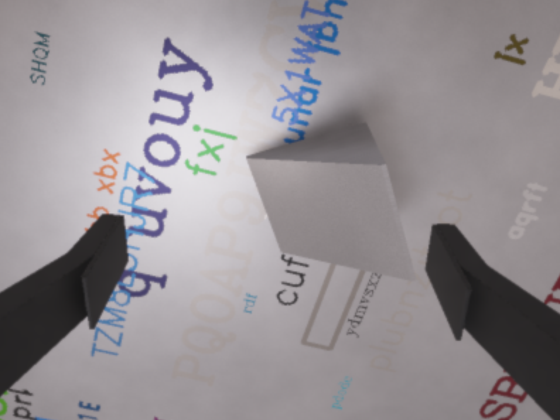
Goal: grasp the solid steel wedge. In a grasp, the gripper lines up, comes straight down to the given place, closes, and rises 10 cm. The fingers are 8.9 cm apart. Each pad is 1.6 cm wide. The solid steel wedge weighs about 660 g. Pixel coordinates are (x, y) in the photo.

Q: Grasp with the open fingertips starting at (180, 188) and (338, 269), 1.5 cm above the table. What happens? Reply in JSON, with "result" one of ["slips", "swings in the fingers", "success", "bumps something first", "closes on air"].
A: {"result": "slips"}
